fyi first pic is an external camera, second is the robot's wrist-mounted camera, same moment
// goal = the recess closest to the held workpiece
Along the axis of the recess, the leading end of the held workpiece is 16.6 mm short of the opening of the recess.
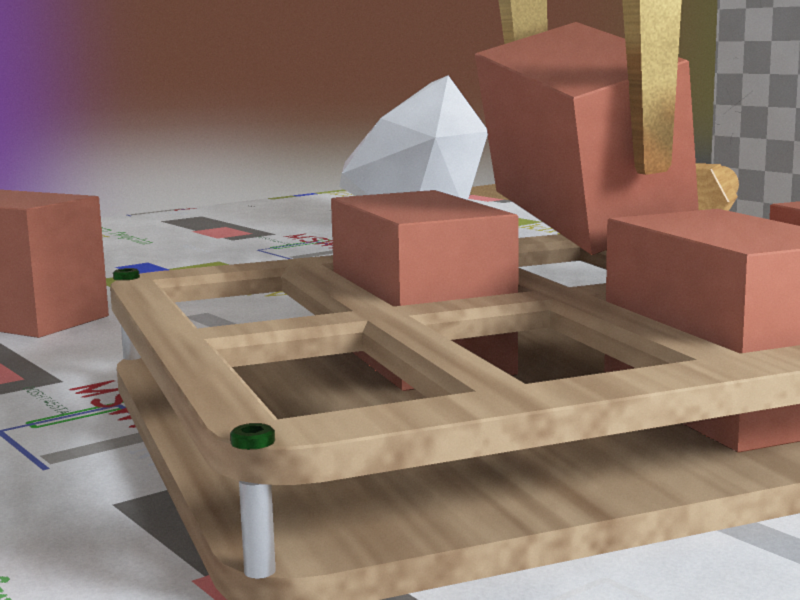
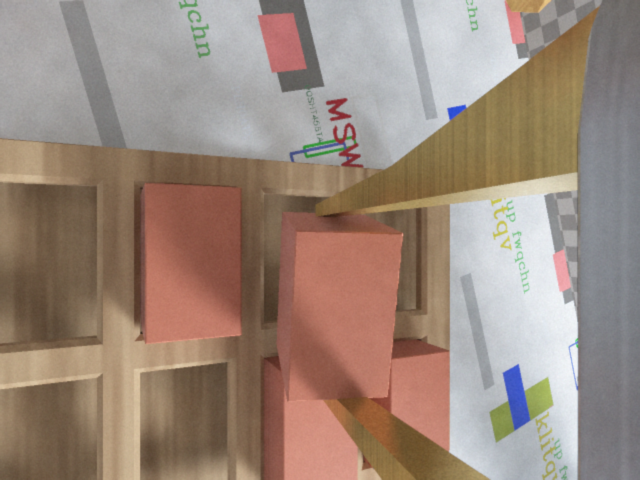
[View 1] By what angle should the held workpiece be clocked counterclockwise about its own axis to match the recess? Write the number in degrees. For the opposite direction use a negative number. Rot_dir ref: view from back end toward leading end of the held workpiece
0
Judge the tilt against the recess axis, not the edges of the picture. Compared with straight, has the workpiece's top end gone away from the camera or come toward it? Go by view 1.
Toward
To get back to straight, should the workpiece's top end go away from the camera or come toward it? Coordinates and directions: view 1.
Away
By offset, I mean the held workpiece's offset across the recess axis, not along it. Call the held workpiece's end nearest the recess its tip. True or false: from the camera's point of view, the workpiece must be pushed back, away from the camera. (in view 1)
True
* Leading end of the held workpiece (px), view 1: (591,203)
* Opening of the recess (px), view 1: (576,260)
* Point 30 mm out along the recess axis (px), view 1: (578,150)
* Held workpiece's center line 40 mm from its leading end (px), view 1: (575,57)
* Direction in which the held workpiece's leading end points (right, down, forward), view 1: [0.18, 0.86, 0.47]
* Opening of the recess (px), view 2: (303,257)
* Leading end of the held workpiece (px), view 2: (319,279)
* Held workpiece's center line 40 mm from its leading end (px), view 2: (344,318)
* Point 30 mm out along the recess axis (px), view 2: (336,261)
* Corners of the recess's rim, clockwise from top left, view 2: (265,192), (337,196), (337,318), (265,324)
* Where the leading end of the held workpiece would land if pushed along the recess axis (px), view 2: (302,276)
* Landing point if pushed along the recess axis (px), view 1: (591,265)
